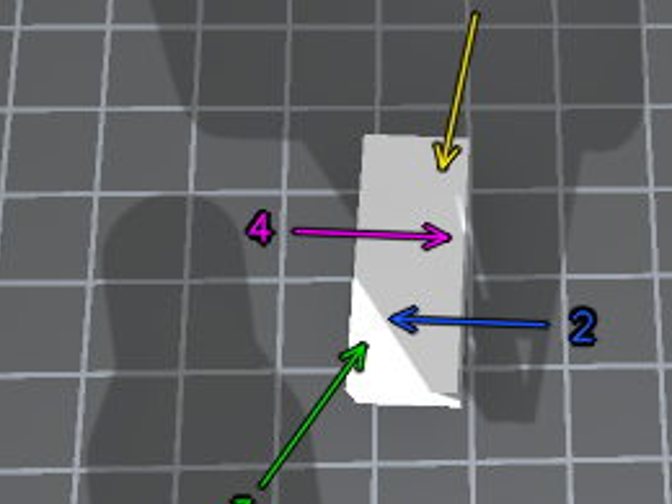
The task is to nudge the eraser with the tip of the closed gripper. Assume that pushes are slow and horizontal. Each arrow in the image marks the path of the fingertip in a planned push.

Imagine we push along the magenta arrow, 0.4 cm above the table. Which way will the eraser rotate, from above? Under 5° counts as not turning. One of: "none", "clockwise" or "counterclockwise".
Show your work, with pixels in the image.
The push goes from (294, 231) to (446, 237).
In the image, it goes mostly right.
The center of mass is at (412, 271). Projected to the push's height, it's at (414, 275).
The push's line passes above the center of mass.
Pushing right, above the center of mass, turns it clockwise.
Answer: clockwise
